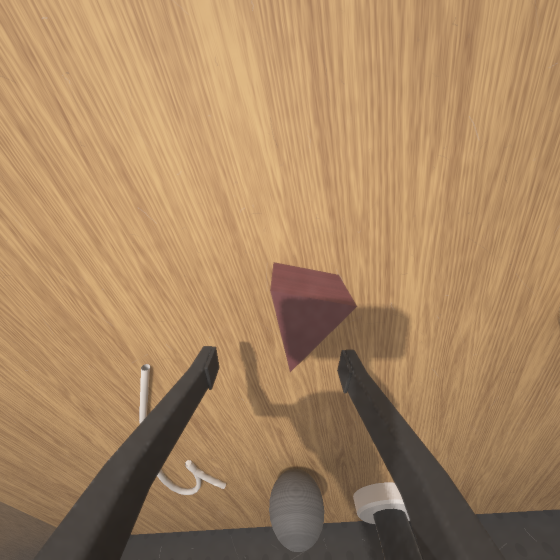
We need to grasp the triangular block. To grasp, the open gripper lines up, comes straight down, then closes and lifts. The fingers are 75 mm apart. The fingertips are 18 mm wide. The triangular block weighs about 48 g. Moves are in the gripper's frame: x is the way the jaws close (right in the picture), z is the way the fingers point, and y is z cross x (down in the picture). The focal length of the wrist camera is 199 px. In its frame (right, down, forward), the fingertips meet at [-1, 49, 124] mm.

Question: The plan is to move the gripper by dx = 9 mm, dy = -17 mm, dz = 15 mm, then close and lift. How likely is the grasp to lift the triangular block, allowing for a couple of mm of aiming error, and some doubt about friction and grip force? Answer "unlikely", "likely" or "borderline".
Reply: likely
